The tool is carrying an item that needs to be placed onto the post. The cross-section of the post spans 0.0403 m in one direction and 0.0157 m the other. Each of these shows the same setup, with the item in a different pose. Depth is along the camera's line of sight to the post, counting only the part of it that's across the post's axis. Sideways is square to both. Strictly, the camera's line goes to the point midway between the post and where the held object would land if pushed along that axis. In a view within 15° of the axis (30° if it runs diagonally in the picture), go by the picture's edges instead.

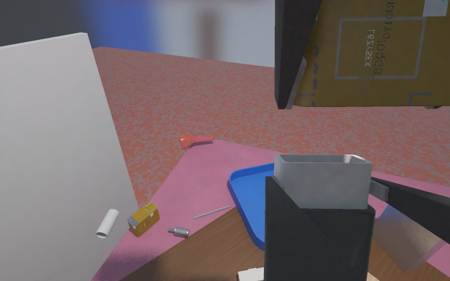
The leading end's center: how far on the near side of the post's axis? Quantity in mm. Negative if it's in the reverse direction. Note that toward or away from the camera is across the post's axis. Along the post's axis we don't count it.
22.6
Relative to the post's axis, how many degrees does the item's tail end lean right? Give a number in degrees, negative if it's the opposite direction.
0
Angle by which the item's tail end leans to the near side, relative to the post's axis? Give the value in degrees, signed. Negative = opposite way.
1
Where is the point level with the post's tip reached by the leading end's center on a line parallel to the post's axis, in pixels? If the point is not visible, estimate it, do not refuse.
[356, 177]

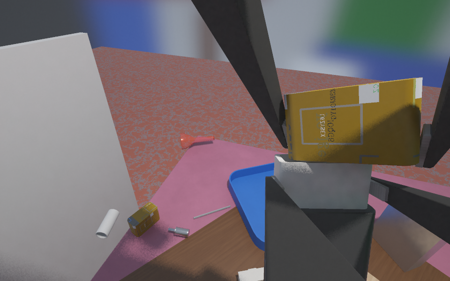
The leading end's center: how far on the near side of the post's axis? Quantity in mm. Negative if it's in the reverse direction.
2.2
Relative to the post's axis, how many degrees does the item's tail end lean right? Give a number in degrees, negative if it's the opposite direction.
-6
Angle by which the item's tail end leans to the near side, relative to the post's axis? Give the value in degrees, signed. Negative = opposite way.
4
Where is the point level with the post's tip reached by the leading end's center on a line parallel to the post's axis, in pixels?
[345, 162]

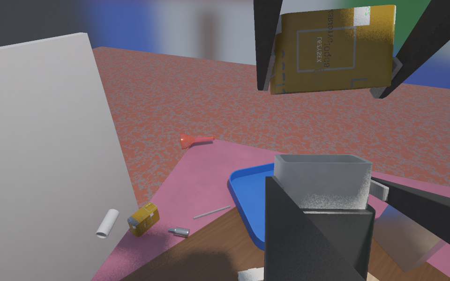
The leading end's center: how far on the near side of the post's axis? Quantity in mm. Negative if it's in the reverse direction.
-0.2
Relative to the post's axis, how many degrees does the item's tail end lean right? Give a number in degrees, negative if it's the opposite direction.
-3
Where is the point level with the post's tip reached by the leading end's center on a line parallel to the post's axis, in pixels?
[319, 158]

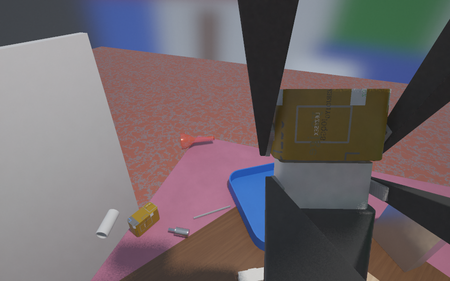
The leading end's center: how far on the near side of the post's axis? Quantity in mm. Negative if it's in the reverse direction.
0.0
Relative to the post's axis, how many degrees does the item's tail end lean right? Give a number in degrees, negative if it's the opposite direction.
0
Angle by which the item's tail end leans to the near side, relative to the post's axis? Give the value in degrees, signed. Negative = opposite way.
0
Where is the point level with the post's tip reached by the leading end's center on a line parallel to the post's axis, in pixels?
[320, 158]

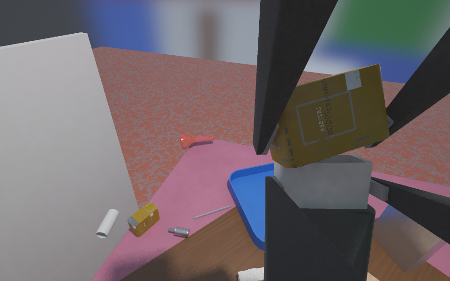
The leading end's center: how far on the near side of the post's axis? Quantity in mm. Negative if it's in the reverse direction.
5.5
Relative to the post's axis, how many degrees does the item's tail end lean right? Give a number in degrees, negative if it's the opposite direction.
-14
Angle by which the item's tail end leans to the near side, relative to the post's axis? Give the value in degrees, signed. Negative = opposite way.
7
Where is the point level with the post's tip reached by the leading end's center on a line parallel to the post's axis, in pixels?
[326, 161]

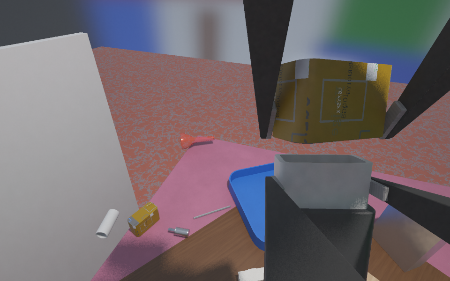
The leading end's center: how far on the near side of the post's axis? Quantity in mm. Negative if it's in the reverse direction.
4.5
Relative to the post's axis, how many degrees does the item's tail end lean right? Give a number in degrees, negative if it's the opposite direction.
0
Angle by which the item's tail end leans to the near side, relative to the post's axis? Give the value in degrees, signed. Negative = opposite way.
0
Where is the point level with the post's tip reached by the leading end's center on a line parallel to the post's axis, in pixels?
[324, 161]

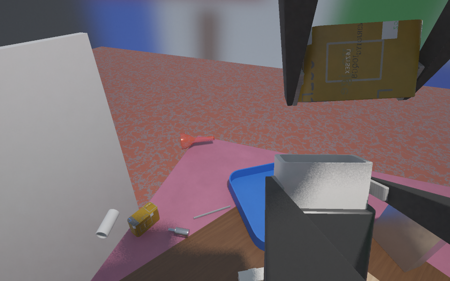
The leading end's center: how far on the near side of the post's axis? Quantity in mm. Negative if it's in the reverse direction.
-8.4
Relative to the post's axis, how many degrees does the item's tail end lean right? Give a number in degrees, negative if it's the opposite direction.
-2
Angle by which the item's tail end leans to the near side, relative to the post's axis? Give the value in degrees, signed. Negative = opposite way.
1
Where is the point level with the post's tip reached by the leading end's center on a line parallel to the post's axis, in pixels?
[343, 156]

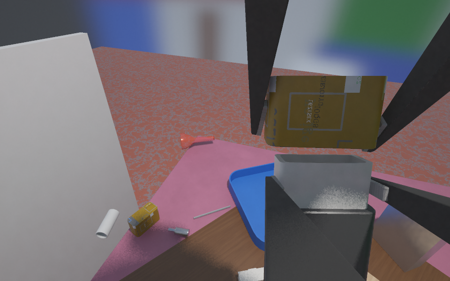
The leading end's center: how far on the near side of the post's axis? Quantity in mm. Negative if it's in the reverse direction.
-0.5
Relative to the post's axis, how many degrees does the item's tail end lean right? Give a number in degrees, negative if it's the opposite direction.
2
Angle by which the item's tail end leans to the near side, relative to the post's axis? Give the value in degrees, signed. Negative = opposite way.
2
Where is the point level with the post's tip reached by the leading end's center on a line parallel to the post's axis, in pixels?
[313, 157]
